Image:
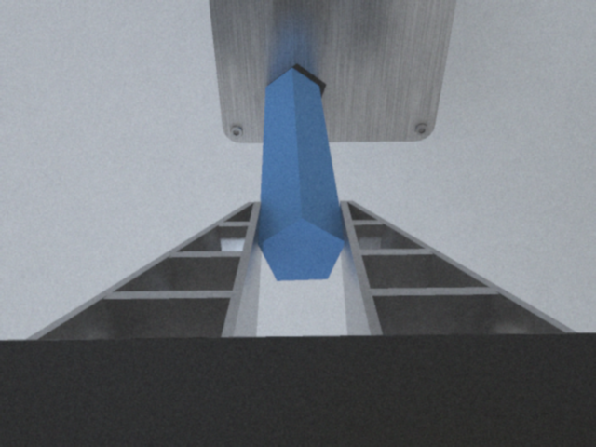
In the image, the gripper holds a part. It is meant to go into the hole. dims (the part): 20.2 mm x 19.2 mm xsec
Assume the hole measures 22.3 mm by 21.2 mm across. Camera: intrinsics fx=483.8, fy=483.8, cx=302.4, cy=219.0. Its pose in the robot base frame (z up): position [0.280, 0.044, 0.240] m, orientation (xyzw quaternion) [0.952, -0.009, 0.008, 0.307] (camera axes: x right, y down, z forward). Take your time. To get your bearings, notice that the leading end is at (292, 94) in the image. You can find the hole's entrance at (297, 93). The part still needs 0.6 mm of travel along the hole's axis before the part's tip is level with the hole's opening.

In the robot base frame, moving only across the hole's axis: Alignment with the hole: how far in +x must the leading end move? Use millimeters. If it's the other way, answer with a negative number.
1.8
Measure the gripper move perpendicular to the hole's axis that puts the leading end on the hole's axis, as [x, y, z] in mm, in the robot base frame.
[1.8, 0.1, 0.0]
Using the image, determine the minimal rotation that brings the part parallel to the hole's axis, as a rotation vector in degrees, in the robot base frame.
[-2, -1, 0]
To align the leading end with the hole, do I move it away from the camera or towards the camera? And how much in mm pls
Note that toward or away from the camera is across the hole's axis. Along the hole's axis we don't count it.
towards, 0.1 mm
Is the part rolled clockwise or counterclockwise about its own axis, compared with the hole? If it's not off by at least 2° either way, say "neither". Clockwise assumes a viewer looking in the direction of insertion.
neither
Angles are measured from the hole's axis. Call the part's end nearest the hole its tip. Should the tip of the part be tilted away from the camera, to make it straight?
Yes
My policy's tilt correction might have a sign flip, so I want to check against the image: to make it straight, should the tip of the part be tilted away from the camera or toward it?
The tip should be tilted away from the camera.
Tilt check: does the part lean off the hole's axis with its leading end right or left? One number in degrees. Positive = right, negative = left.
-1
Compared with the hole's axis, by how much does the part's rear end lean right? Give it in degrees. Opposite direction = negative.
1
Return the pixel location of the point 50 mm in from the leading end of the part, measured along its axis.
(296, 163)
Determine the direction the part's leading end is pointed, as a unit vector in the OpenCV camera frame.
[-0.04, -0.62, 0.79]
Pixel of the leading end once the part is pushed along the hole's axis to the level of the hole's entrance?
(292, 94)
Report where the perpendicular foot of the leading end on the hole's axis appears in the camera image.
(297, 94)
